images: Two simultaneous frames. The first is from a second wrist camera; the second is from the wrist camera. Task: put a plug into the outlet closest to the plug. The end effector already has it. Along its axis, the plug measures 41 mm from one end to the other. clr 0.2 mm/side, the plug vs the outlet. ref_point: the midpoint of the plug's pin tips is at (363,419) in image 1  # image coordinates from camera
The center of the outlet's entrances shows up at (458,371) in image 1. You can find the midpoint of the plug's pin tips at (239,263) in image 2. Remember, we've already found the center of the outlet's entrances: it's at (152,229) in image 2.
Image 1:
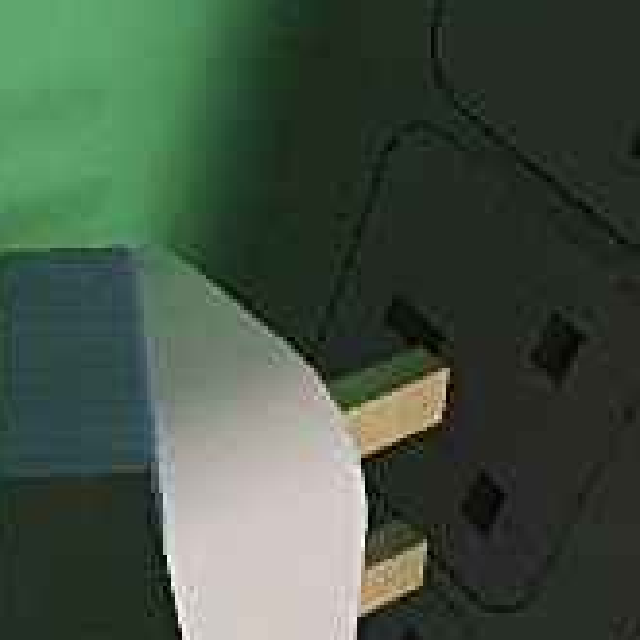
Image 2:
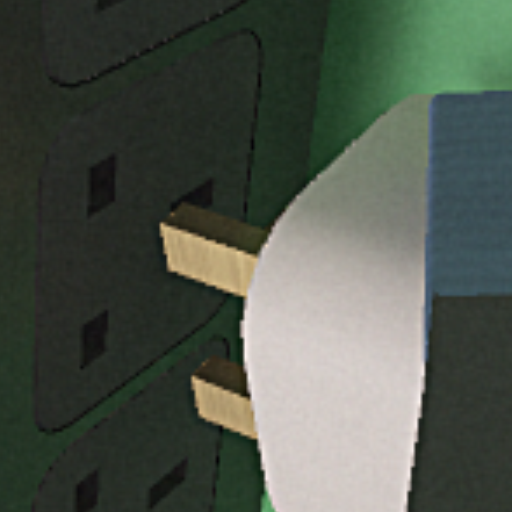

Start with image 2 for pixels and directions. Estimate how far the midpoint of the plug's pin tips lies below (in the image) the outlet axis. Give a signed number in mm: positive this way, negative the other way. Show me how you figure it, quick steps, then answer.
Leading end at (239,263), outlet at (152,229)
Gap along the axis ≈ 13.2 mm
Pushed straight in, it lands at (149,218)
Its miss has a component of 9.3 px up in the image
Scale that way ≈ 8.47 px/mm
Offset = 9.3 / 8.47 = 1.1 mm
Final answer: -1.1
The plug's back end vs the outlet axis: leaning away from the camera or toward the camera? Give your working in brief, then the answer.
If it were straight, the plug would be seen about 64° from end-on
It's seen about 58° from end-on
Its back end leans 64 - 58 = 6° toward the camera, so its leading end points away from the camera
Final answer: Toward
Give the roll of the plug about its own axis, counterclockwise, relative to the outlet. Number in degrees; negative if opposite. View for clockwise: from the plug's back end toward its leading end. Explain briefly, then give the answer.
Across its leading end, its midline runs from (177,323) to (296,209)
Matched to the outlet, that would run from (175,309) to (297,222)
So it's rolled about 9° counterclockwise
Final answer: 9
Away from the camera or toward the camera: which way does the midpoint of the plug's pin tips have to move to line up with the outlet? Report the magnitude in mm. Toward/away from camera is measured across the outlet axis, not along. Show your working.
Image 2: leading end at (239,263), outlet at (152,229)
Image 1: leading end at (363,419), outlet at (458,371)
Let g be the gap along the axis, d the offset away from image 2's camera, and s the offset downward in image 2
s ≈ -1.1 mm
In image 2 it looks 10.6 mm out along the axis: 0.87 g + 0.5 d = 10.6
In image 1 it looks 1.8 mm across the axis (down is positive): -1.0 d + 0.07 s = 1.8
Solving: g = 13.3 mm, d = -1.9 mm
Final answer: Away, 1.9 mm
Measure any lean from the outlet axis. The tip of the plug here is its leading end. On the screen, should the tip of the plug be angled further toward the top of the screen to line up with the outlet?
Yes
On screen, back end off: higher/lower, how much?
Higher, 6°
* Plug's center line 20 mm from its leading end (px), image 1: (203,489)
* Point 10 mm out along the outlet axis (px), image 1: (388,393)
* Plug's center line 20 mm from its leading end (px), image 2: (386,315)
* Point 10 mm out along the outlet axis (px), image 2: (219,264)
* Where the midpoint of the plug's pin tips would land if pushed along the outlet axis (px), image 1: (456,390)
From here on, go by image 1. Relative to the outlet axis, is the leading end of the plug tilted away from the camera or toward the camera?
Toward
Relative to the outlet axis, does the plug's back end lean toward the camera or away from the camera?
Away
